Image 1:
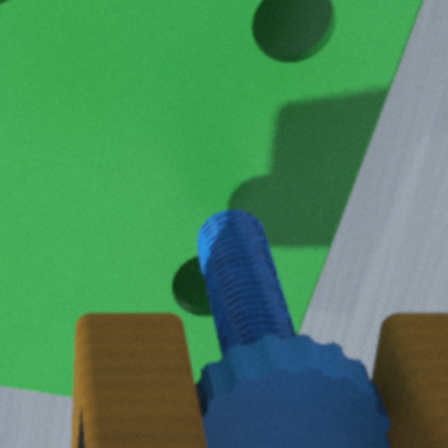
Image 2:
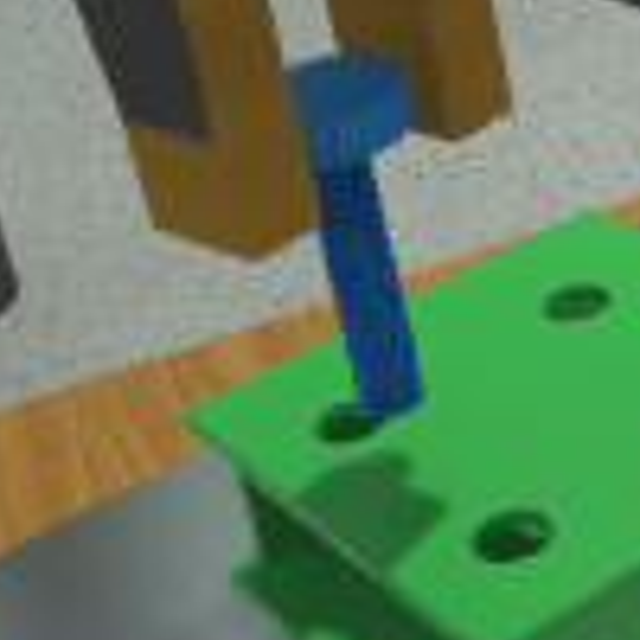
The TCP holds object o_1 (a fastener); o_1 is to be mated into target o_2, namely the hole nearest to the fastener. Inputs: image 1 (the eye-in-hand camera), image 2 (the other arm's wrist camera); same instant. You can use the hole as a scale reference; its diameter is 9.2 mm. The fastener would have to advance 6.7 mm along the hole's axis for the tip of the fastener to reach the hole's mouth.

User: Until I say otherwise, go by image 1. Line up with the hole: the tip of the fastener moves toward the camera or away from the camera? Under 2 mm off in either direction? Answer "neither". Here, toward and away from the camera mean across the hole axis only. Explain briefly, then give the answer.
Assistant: Image 1: tip at (230, 237), hole at (208, 285)
Image 2: tip at (393, 401), hole at (350, 421)
Let g be the gap along the axis, d the offset away from image 1's camera, and s the offset to the right in image 1
s ≈ 3.8 mm
In image 1 it looks -4.8 mm out along the axis: 0.54 g + 0.84 d - 0.02 s = -4.8
In image 2 it looks 1.0 mm out along the axis: 0.85 g + 0.33 d - 0.4 s = 1.0
Solving: g = 6.9 mm, d = -10.0 mm
Answer: away
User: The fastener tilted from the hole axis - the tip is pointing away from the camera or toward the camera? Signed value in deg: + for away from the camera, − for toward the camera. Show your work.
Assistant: If it were straight, the fastener would be seen about 31° from end-on
It's seen about 31° from end-on
Its tail end leans 31 - 31 = 0°
Answer: 0
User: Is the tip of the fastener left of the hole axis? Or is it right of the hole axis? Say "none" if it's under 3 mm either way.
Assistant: right
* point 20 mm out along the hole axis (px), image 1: (230, 378)
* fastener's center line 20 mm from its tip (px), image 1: (255, 332)
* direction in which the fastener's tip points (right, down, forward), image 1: [0.00, -0.57, 0.82]
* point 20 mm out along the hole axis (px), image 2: (314, 279)
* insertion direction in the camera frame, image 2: [0.15, 0.89, 0.42]
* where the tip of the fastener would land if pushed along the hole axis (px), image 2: (405, 448)
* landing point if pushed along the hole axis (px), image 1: (222, 210)
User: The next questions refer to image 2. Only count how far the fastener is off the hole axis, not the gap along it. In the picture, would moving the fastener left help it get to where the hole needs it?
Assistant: Yes
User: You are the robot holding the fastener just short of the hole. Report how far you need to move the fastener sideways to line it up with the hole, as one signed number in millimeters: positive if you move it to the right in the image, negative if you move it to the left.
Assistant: -5.4 mm
